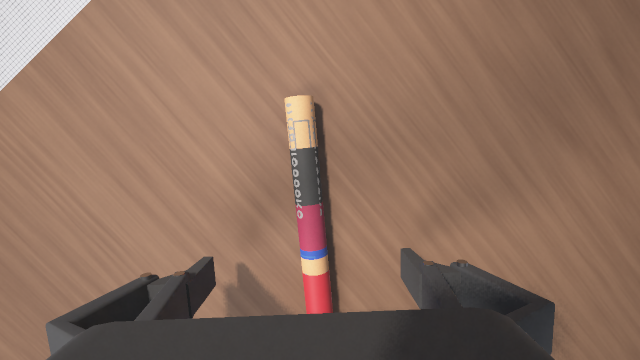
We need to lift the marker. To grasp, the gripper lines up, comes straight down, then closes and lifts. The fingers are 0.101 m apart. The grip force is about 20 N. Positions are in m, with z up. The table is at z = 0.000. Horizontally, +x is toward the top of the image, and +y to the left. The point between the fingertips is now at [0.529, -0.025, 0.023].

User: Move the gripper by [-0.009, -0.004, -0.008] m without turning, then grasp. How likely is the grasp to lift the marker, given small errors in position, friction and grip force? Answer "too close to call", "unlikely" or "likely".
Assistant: unlikely
